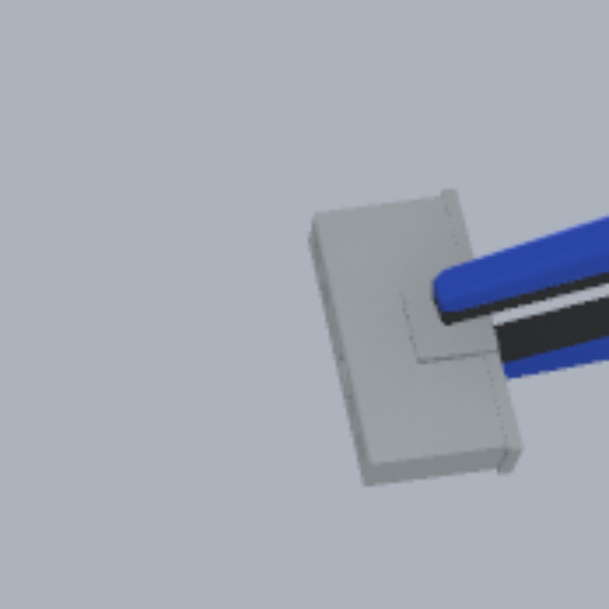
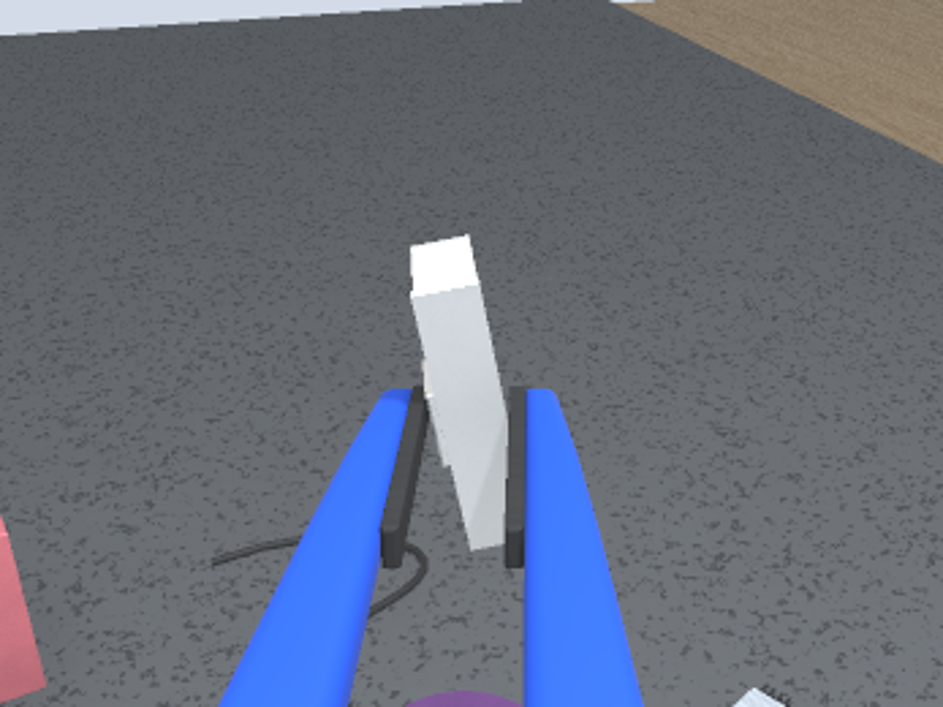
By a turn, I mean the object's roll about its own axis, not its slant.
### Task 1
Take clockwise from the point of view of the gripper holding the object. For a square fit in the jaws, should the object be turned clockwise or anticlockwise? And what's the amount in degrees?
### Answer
10° clockwise

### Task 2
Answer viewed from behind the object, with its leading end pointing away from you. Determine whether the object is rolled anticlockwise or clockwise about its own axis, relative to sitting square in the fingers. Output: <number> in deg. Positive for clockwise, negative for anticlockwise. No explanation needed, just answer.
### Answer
-10

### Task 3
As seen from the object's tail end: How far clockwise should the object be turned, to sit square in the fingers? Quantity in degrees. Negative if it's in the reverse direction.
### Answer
10

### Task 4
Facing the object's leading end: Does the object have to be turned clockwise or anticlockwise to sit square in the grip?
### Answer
Anticlockwise
